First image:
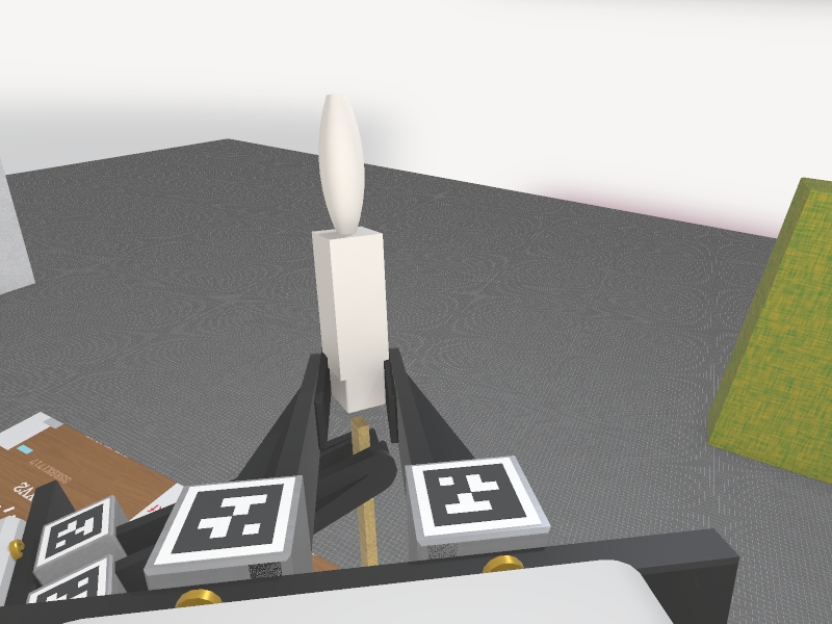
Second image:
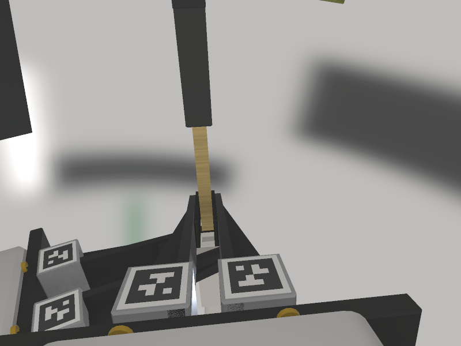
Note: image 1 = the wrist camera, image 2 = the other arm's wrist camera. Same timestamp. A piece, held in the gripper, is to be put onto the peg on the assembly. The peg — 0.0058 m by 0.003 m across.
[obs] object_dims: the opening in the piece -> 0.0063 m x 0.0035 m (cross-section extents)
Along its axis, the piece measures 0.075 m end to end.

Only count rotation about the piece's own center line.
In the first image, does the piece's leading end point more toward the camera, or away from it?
Away
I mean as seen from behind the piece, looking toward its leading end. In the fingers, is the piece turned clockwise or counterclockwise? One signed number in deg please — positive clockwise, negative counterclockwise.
-21
